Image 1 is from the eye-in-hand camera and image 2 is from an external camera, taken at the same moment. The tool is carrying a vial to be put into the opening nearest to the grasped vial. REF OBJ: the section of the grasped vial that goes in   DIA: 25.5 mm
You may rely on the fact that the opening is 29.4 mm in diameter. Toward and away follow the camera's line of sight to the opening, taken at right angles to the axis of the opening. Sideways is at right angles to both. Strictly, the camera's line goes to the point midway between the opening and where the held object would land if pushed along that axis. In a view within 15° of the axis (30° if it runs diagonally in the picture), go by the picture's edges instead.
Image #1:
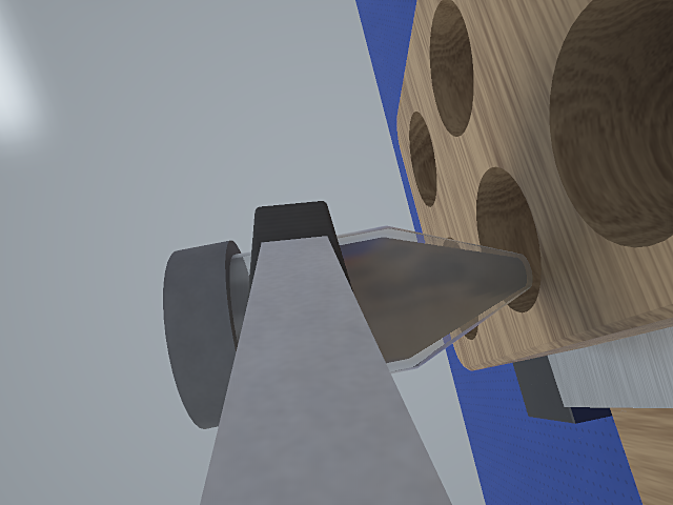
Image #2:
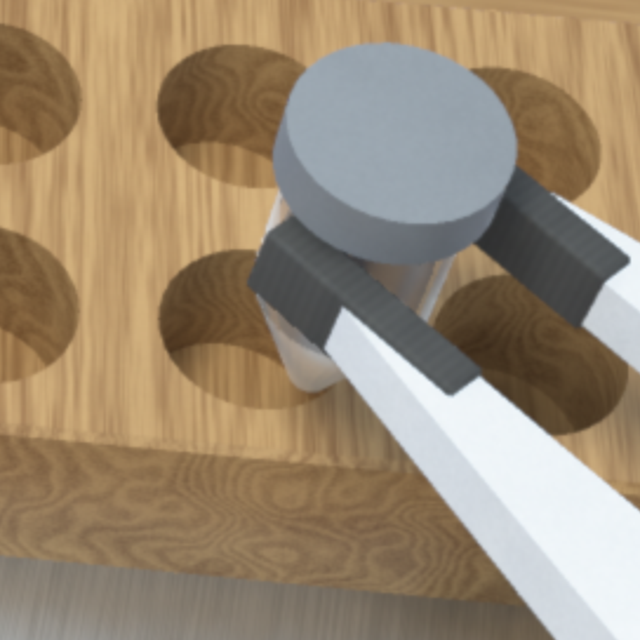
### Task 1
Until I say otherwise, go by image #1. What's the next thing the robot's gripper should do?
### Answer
Move the vial 0.6 cm toward the top of the picture and 0.9 cm to the far side. Then slide it straight in.
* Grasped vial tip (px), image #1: x=523, y=271
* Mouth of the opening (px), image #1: x=504, y=240
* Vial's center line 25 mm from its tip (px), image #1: x=388, y=298
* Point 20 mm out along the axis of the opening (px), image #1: x=406, y=259
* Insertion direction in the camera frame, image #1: [0.98, -0.19, 0.04]
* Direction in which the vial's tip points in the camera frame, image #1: [0.98, -0.19, 0.05]
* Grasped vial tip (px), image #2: x=309, y=373
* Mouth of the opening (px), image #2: x=255, y=327
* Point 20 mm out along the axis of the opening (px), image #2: x=280, y=251
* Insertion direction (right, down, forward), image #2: [-0.02, 0.61, 0.79]
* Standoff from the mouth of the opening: 0.1 cm
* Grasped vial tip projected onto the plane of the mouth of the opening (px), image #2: x=307, y=379
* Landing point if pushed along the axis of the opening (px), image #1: x=531, y=269
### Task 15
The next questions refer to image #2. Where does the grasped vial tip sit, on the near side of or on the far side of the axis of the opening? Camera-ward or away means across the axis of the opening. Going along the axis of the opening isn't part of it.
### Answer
Near side
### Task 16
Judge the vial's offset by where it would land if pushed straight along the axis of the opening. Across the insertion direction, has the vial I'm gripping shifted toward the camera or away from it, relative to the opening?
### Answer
It has shifted toward the camera.
